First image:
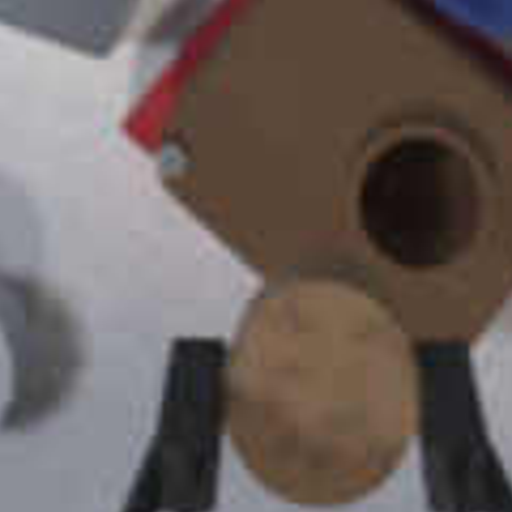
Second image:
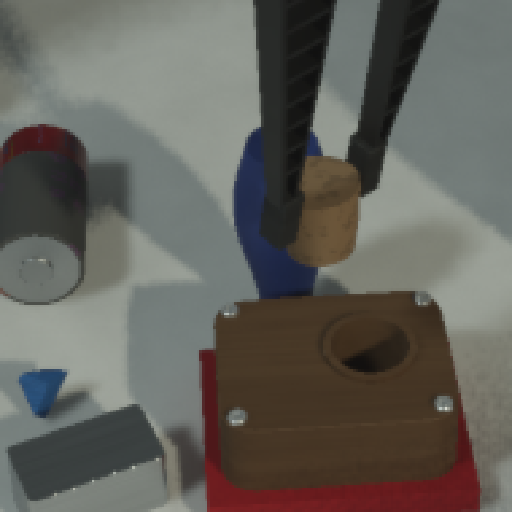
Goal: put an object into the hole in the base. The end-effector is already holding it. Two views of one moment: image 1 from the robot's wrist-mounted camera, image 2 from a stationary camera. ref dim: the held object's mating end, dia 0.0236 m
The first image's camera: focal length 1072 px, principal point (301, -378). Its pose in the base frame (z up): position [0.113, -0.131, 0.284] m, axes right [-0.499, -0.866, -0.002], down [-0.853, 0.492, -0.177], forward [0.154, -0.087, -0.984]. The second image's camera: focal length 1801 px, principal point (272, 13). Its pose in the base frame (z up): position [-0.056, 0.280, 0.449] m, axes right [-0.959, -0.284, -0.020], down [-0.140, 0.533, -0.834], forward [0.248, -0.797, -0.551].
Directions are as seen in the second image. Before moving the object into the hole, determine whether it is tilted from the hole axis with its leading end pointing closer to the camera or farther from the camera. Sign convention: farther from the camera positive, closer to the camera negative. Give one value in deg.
-2
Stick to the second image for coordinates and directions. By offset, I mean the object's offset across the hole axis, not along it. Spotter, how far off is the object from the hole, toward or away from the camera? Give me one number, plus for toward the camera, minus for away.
+13.7 mm
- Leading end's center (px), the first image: (321, 323)
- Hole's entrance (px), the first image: (420, 202)
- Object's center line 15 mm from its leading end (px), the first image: (320, 368)
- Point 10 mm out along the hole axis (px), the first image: (426, 222)
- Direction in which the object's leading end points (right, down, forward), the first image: [0.02, 0.24, 0.97]
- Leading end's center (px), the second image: (321, 244)
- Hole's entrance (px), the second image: (370, 344)
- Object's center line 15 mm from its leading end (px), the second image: (317, 202)
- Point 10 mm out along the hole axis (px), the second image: (370, 320)
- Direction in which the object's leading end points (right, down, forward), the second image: [0.08, 0.85, 0.52]
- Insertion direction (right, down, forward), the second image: [0.02, 0.83, 0.55]
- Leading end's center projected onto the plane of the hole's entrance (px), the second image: (322, 376)
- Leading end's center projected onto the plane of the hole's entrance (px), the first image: (316, 198)
